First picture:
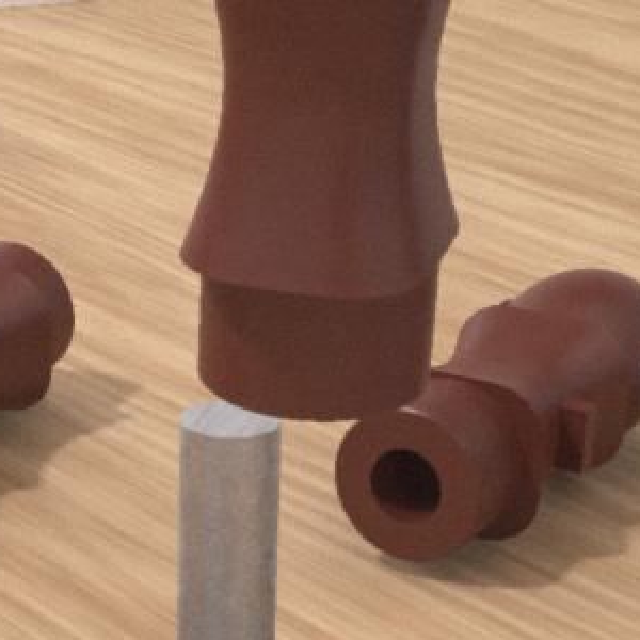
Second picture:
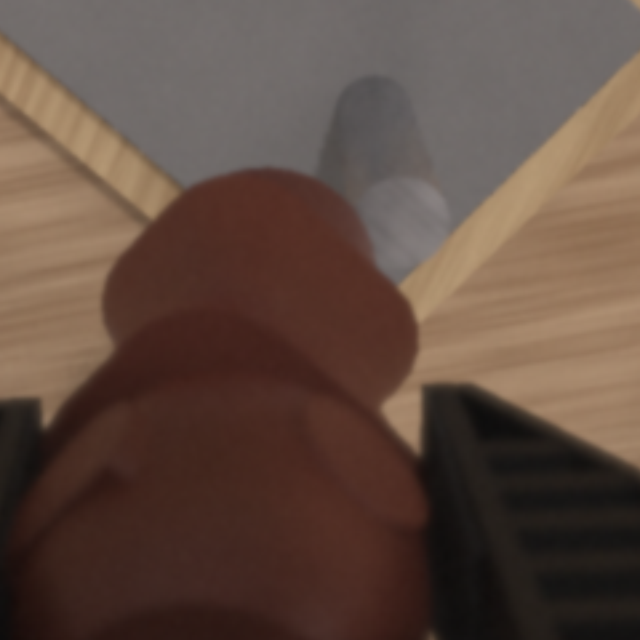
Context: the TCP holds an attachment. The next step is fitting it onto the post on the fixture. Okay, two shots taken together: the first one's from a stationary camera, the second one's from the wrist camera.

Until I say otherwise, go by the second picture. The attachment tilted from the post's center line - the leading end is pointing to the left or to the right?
Right
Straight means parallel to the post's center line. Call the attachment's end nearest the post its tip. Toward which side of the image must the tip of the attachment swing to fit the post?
Left
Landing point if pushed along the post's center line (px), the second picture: (266, 237)
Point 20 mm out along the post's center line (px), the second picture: (420, 304)
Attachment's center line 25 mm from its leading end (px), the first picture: (330, 93)
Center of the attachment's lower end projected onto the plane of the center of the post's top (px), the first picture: (309, 465)
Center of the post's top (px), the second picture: (400, 223)
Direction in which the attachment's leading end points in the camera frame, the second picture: [0.08, -0.37, 0.92]
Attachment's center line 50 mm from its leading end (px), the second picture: (226, 575)
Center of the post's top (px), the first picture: (230, 418)
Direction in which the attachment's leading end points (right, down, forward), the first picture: [-0.01, 0.85, 0.53]
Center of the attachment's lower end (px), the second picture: (266, 269)
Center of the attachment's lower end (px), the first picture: (312, 375)
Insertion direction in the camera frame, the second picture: [0.04, -0.37, 0.93]
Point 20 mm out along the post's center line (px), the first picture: (235, 208)
